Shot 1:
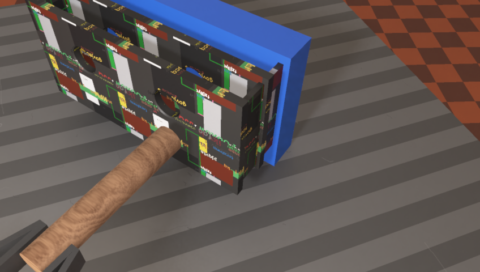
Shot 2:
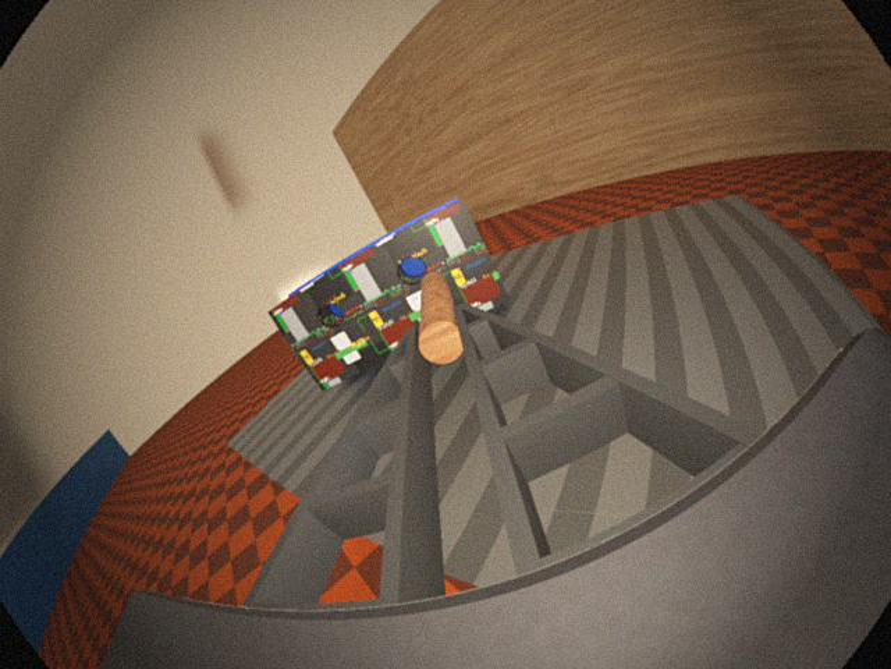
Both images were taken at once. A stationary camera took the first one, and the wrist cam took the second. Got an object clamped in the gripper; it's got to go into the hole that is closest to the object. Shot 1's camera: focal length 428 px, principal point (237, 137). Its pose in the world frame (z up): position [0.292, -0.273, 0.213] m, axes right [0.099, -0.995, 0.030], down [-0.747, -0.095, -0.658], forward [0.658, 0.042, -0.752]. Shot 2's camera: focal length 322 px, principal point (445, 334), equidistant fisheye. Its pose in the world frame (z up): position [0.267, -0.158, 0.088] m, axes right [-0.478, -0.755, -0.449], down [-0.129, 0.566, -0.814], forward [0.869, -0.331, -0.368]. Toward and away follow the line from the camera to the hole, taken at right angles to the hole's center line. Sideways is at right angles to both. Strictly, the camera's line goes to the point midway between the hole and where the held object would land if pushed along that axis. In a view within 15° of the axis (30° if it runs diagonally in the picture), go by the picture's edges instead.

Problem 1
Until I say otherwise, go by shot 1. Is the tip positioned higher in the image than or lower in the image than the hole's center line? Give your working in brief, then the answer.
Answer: Tip at (169, 137), hole at (166, 104)
Gap along the axis ≈ 9.3 mm
Pushed straight in, it lands at (181, 127)
Its miss has a component of 26.6 px down in the image
Scale that way ≈ 1.95 px/mm
Offset = 26.6 / 1.95 = 13.6 mm
=> Lower
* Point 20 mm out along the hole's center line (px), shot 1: (139, 128)
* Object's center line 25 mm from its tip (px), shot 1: (136, 169)
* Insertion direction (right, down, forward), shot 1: [0.56, -0.61, 0.56]
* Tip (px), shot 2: (434, 284)
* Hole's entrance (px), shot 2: (412, 271)
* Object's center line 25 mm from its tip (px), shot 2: (435, 295)
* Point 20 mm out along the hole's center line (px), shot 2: (410, 278)
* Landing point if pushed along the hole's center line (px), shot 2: (433, 280)
